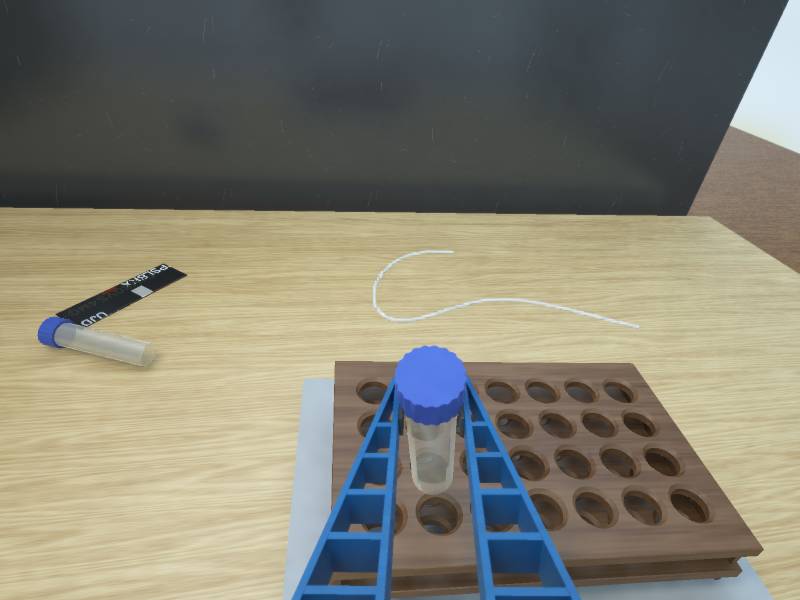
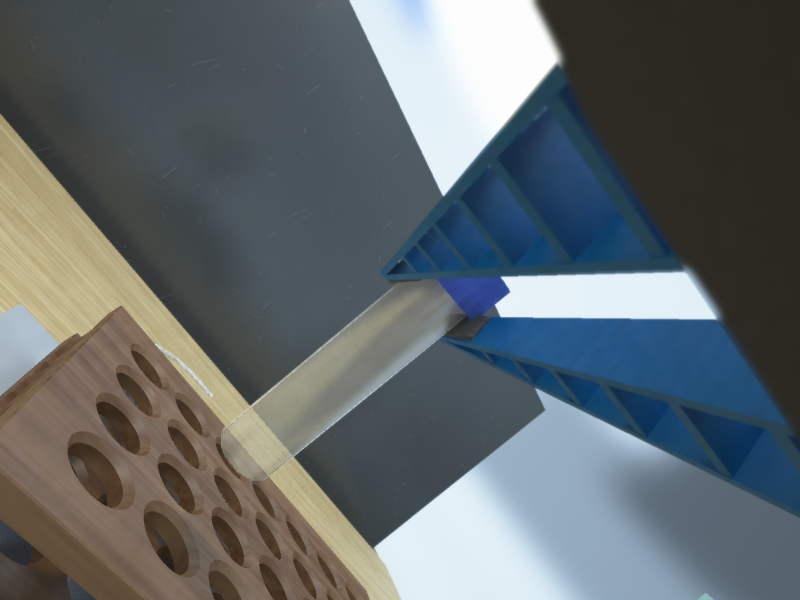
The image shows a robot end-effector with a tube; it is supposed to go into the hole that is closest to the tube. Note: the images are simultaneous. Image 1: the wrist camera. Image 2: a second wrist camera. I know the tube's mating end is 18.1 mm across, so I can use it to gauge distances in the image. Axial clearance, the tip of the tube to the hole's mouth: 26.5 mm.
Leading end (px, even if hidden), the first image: (432, 474)
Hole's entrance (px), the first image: (439, 512)
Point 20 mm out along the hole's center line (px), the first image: (445, 487)
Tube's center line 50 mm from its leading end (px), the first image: (431, 423)
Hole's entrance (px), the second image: (172, 537)
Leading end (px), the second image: (244, 454)
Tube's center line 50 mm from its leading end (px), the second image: (382, 340)
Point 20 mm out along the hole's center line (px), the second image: (238, 489)
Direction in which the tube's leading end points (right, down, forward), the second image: [-0.77, 0.63, 0.10]
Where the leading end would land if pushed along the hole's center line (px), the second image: (157, 516)
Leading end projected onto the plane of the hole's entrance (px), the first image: (424, 508)
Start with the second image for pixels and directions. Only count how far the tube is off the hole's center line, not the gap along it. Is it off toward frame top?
Yes
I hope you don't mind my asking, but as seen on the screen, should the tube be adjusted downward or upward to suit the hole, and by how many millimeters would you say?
Downward, 6.9 mm
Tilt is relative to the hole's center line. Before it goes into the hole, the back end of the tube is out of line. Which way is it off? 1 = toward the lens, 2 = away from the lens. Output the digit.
1
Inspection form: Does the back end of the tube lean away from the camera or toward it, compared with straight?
The back end leans 17° toward the camera.
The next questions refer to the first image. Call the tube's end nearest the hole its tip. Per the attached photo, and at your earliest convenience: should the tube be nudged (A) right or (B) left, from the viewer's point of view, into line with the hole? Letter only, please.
A
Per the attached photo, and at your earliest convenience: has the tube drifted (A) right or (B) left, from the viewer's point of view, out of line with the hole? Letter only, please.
B
